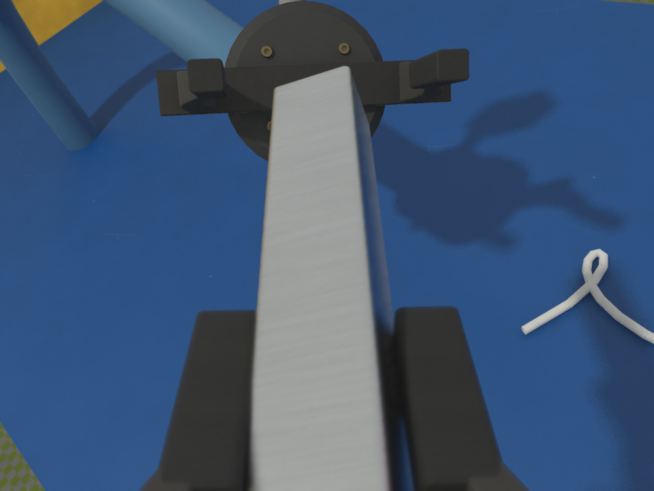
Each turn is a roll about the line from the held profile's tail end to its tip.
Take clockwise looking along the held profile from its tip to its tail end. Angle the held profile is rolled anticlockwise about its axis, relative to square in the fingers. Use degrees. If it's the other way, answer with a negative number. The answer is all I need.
-18
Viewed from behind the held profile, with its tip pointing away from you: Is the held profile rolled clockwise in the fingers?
no
